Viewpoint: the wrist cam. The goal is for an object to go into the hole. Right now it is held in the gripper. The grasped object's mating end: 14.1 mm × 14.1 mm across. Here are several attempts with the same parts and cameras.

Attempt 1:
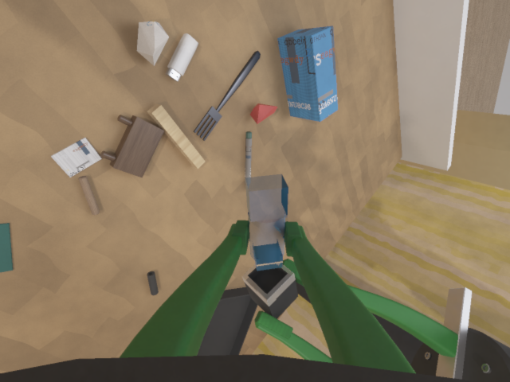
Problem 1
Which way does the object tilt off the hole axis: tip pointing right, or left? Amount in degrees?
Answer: 10.8° left

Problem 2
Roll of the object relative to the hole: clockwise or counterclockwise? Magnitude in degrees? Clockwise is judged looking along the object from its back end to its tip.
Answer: 32.0° clockwise

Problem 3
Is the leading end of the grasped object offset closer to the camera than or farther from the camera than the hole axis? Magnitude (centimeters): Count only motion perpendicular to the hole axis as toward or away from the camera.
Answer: 0.2 cm farther

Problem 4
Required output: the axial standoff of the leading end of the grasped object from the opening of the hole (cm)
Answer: 1.2

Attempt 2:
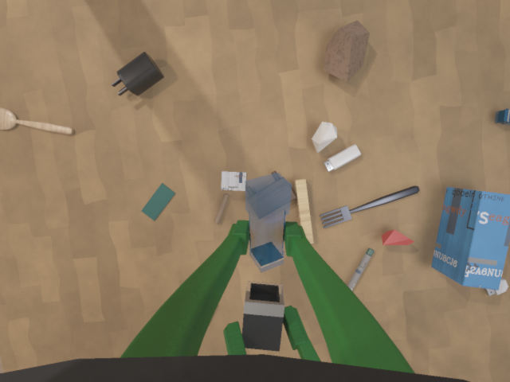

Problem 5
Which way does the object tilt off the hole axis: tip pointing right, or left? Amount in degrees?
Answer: 2.7° right

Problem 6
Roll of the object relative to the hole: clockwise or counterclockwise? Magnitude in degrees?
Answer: 29.4° counterclockwise

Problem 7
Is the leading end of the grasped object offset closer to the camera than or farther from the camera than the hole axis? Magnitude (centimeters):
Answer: 0.2 cm closer

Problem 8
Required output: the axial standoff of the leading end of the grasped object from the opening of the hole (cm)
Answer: 2.2

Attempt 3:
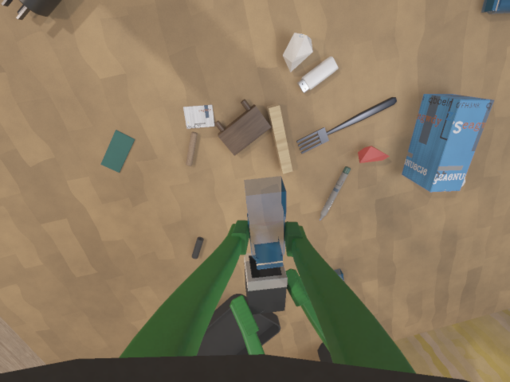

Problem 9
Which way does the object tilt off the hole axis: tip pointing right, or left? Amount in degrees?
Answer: 3.1° right

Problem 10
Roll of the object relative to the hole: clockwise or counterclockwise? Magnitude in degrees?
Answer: 1.5° clockwise

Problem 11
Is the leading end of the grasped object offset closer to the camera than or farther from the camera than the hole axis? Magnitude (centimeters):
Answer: 0.1 cm closer

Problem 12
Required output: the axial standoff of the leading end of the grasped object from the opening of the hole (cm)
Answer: 0.6
